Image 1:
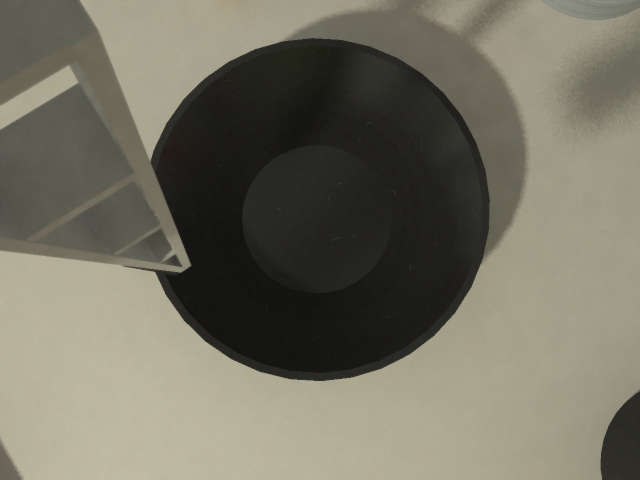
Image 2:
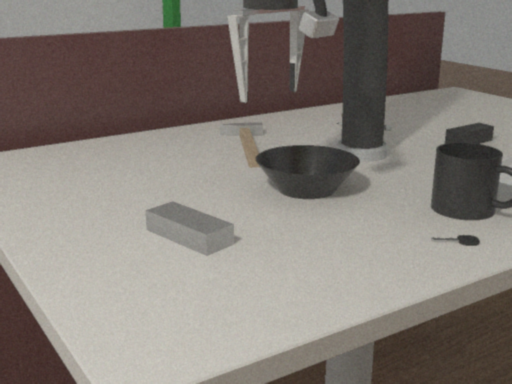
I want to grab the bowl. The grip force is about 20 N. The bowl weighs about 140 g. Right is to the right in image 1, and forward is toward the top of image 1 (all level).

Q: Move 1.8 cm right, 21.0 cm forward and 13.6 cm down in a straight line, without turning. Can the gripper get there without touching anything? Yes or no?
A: Yes
